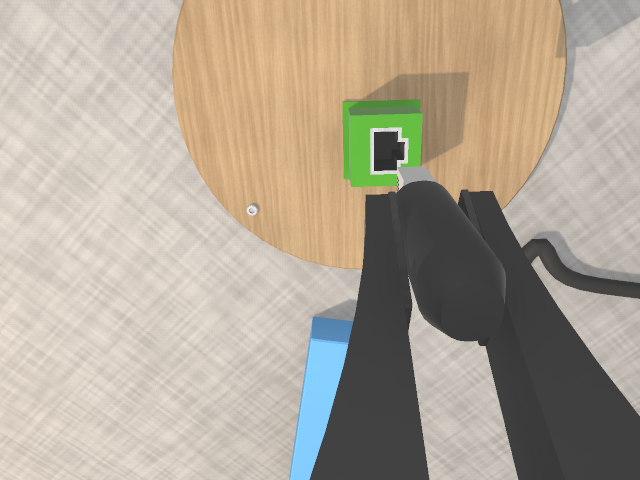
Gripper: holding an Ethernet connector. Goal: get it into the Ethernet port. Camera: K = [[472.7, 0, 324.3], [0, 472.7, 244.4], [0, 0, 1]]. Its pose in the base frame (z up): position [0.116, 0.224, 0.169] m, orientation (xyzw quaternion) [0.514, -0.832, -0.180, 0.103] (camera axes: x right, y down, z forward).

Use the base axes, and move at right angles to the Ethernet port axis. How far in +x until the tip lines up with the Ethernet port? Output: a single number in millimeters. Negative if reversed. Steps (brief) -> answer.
Move right ≈ -2.2 mm, along [-0.45, -0.89, 0.00]
Move down in the image ≈ -1.1 mm, along [-0.89, 0.45, 0.00]
x: -2.2 × -0.45 + -1.1 × -0.89 = 2.0 mm
=> +2.0

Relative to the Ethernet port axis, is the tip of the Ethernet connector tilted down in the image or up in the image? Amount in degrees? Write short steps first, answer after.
Tip at (410, 189)
50 mm back along its center line: (461, 292)
If it were straight, that would be at (462, 292)
The difference has a component of 0.0 px up in the image
At about 6.03 px/mm, that's 0.0 / 6.03 = 0.0 mm
Its tail end leans asin(0.0 / 50) = 0° that way
=> 0°

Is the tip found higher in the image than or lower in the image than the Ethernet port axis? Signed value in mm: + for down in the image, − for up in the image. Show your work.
Tip at (410, 189), Ethernet port at (385, 151)
Gap along the axis ≈ 36.6 mm
Pushed straight in, it lands at (392, 155)
Its miss has a component of 3.6 px down in the image
Scale that way ≈ 3.17 px/mm
Offset = 3.6 / 3.17 = 1.1 mm
=> +1.1

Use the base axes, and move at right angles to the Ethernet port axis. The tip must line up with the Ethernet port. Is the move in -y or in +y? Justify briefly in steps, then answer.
Move right ≈ -2.2 mm, along [-0.45, -0.89, 0.00]
Move down in the image ≈ -1.1 mm, along [-0.89, 0.45, 0.00]
y: -2.2 × -0.89 + -1.1 × 0.45 = 1.5 mm
=> +y

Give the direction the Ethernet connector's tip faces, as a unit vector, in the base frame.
[0.00, 0.00, -1.00]

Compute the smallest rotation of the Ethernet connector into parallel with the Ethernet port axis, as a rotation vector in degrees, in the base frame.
[0, 0, 0]
